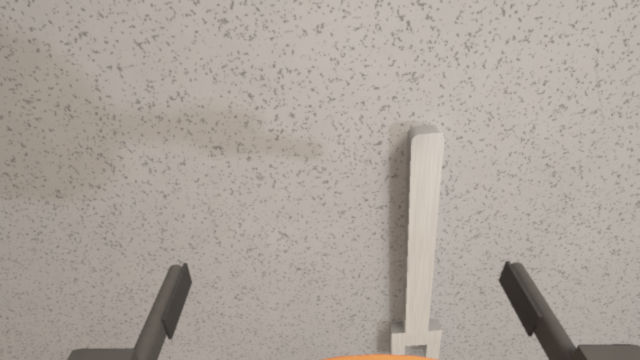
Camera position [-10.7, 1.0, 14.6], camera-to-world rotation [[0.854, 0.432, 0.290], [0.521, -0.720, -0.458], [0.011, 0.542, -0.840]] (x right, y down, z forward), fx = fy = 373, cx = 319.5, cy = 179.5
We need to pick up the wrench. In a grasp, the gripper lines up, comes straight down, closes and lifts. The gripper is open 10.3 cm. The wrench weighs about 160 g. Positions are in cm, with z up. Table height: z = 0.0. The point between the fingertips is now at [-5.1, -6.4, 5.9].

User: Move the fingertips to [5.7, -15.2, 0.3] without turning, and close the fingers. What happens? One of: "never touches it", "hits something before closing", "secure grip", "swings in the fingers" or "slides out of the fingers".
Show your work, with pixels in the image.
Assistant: Open fingertips: [323, 349] and [482, 348]
Their height above the table: 0.3 cm
Way in: clear.
The fingers overlap it by 0.5 cm from their tips.
Width at the pads: 2.9 cm
Once gripped, the pads press on it head-on.
Weight: about 160 g
Center of mass: [417, 277], 6.9 cm horizontally from the middle of where it's gripped
The pads can hold that.
Answer: secure grip

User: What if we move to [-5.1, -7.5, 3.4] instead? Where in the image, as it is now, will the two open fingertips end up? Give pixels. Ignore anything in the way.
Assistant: [197, 242] and [455, 240]

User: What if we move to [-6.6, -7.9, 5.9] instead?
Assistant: [128, 283] and [434, 281]

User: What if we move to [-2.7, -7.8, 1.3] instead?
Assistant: [254, 235] and [474, 234]

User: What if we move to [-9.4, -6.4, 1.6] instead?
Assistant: [115, 150] and [378, 149]

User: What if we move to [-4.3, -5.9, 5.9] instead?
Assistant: [218, 271] and [530, 269]

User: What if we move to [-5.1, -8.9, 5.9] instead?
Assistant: [164, 315] and [449, 313]

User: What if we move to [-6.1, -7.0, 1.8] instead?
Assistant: [189, 199] and [434, 198]
